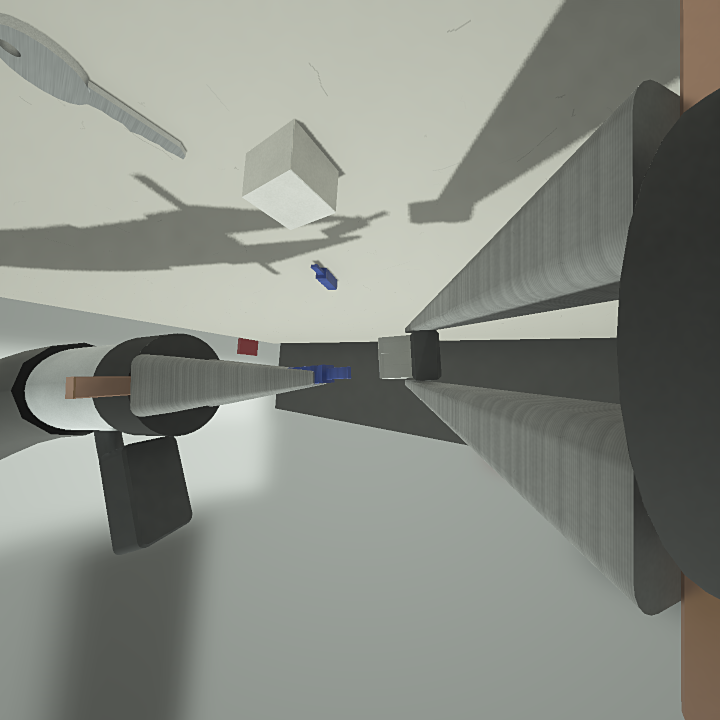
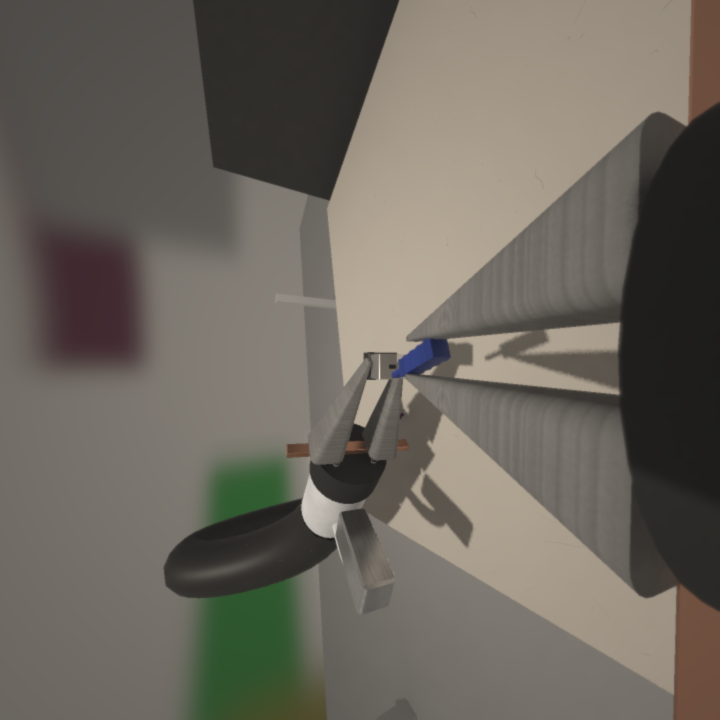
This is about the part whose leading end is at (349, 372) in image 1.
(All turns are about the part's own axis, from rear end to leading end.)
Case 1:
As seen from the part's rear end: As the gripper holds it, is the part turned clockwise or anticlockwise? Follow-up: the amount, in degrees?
0 degrees

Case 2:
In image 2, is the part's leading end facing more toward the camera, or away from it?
away

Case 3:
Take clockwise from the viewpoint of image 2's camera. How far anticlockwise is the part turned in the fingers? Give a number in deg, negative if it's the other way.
0

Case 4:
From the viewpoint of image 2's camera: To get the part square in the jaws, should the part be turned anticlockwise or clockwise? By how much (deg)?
0 degrees

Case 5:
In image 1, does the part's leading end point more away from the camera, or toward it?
toward
